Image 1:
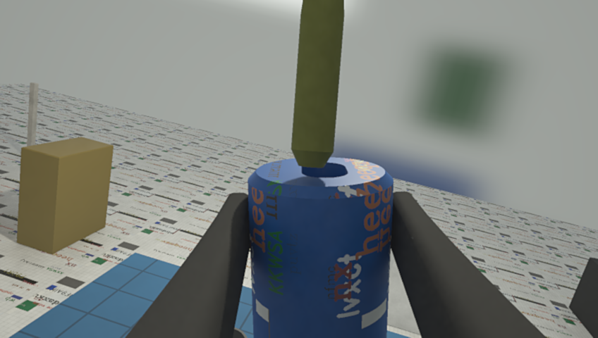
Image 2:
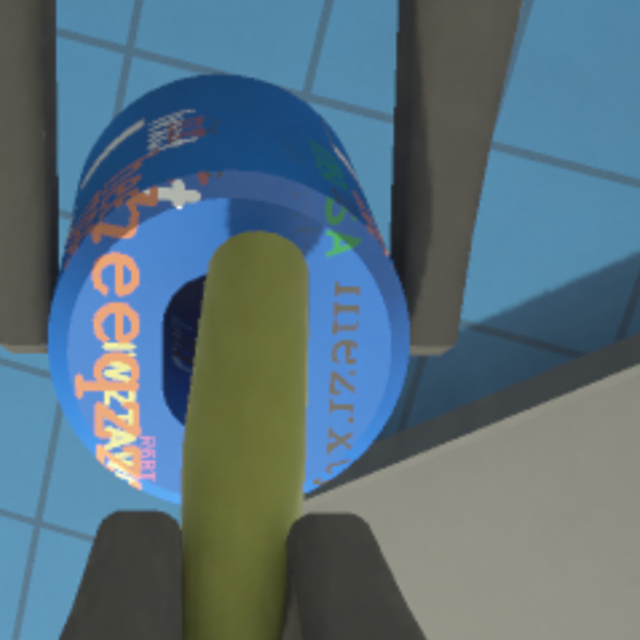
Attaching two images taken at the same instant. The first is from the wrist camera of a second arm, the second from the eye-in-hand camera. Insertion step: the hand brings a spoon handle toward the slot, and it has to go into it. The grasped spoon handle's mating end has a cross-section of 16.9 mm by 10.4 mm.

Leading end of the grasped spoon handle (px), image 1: [310, 165]
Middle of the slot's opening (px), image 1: [324, 169]
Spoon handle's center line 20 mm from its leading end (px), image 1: [316, 85]
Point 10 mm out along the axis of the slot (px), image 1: [324, 133]
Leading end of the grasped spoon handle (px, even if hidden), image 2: [258, 288]
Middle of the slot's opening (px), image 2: [219, 356]
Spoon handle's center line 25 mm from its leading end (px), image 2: [248, 415]
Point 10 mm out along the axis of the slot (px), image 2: [221, 392]
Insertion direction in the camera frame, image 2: [0.00, -0.41, 0.91]
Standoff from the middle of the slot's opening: 3 mm
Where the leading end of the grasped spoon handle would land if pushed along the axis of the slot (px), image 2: [256, 279]
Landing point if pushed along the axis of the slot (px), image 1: [310, 177]
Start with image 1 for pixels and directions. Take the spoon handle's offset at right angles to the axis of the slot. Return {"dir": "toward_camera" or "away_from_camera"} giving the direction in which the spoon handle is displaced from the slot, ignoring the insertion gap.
{"dir": "toward_camera"}
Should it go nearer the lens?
No
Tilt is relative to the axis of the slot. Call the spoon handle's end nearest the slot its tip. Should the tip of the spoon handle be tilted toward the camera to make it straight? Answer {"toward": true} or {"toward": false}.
{"toward": false}
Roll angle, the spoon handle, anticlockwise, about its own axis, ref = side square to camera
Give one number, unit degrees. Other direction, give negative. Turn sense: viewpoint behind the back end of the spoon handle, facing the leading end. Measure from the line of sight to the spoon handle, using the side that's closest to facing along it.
1
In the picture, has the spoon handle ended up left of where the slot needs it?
Yes
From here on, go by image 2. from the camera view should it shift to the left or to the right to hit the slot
to the left
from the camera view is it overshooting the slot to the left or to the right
to the right
